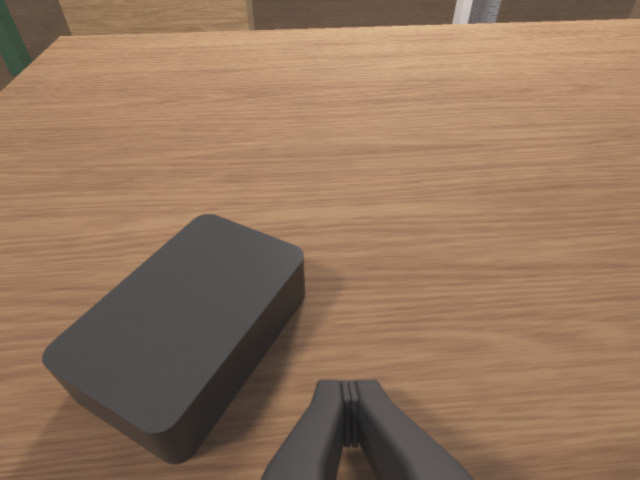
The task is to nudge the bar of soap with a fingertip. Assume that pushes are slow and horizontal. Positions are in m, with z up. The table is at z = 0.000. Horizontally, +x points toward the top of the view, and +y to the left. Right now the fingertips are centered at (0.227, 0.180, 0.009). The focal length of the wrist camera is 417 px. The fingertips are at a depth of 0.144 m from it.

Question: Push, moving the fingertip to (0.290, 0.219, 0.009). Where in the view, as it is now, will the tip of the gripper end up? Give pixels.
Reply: (257, 266)

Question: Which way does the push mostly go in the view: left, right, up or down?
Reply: up

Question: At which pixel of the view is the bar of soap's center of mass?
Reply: (194, 318)

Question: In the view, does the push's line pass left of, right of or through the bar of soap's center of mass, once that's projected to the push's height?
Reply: Right of it

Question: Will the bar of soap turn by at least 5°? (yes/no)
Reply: yes
